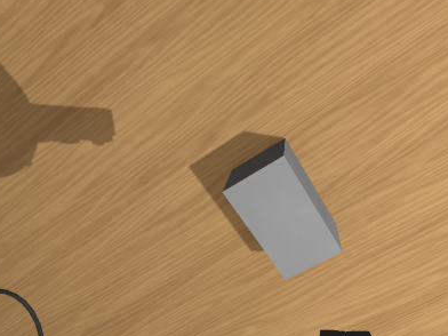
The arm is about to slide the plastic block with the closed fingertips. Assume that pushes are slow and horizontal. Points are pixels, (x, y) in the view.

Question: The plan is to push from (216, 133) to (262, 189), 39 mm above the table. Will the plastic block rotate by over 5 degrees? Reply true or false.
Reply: false

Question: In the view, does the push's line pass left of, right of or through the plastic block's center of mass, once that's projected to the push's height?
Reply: Through it

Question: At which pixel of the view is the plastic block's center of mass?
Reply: (285, 209)

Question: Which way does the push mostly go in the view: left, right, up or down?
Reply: down
